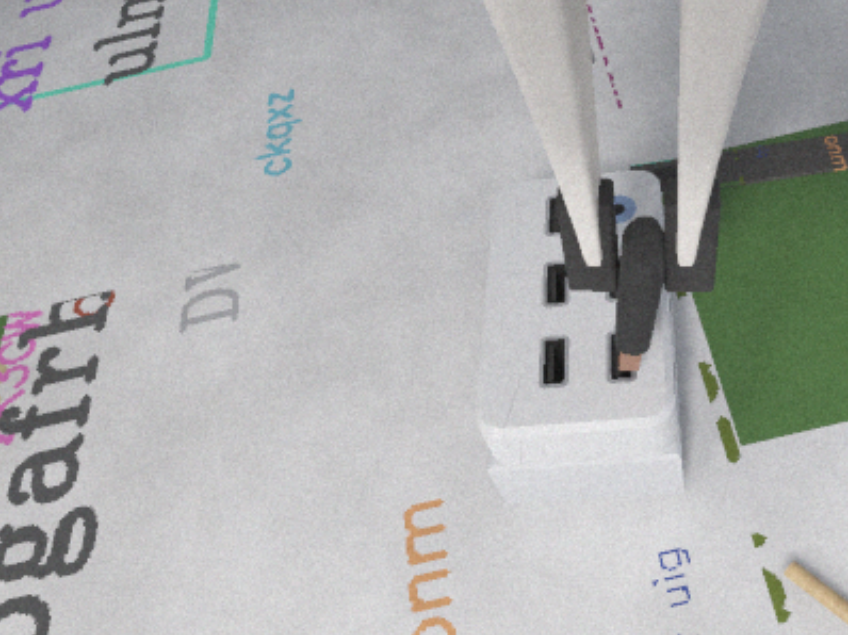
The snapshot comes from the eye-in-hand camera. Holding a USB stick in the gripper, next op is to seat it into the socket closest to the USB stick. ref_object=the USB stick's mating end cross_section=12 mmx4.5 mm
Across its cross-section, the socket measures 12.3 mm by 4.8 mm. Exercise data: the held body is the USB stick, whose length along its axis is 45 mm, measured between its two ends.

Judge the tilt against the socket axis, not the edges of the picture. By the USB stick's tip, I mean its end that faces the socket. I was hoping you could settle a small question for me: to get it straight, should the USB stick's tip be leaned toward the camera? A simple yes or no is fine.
Yes

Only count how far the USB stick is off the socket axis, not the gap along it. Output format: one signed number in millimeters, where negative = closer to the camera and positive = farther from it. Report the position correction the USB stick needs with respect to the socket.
1.5

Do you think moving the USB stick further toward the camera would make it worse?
Yes

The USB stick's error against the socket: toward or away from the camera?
Toward

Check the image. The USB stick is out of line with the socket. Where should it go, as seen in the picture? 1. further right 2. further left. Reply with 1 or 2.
2

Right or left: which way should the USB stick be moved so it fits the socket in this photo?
left

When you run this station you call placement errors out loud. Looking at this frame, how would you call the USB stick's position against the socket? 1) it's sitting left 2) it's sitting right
2

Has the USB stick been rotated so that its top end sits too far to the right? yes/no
yes
